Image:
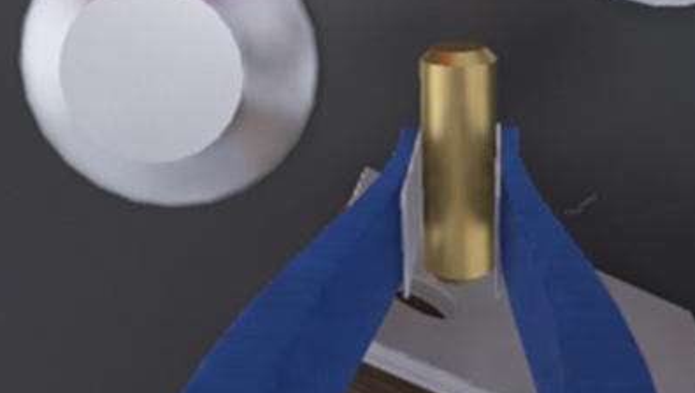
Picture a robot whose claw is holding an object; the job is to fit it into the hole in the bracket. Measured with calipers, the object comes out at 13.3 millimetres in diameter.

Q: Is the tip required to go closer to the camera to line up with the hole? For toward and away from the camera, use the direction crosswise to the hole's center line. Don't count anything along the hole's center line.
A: No

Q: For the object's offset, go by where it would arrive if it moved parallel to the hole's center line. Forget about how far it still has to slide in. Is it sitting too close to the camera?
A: Yes

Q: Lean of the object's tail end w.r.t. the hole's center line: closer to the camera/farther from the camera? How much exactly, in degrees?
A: 7 deg closer

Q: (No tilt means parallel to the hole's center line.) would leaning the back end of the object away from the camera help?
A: yes
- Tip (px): (460, 273)
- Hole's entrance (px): (422, 294)
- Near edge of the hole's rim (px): (415, 308)
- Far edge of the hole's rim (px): (429, 281)
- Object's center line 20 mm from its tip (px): (459, 168)
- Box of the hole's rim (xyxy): [387, 273, 457, 316]
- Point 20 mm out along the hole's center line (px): (468, 199)
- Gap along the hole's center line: 7.6 mm
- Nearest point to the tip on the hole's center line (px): (439, 259)
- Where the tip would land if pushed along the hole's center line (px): (443, 309)
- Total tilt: 25 deg
